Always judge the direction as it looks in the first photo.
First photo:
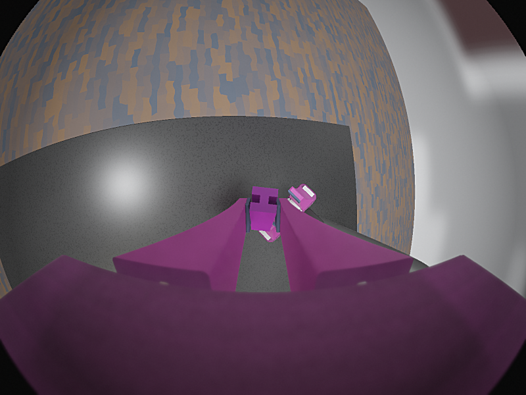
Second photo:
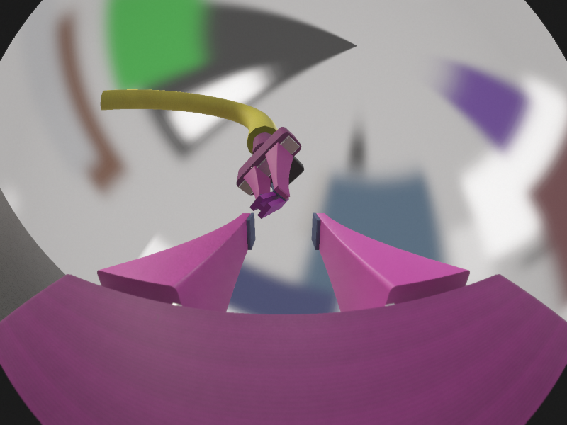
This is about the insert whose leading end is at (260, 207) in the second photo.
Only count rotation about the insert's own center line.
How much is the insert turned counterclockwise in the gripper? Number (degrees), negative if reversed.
-6
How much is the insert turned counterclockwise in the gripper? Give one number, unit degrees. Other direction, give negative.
-6
